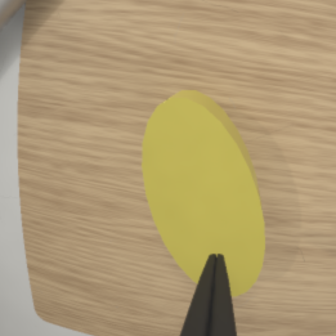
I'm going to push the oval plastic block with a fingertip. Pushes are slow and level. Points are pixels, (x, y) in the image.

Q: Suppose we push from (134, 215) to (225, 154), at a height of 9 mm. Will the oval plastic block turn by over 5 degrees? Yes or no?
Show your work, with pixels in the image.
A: In the image, it goes mostly right.
The center of mass is at (207, 195). Projected to the push's height, it's at (208, 189).
The push's line passes above the center of mass.
Pushing right, above the center of mass, turns it clockwise.
Answer: Yes
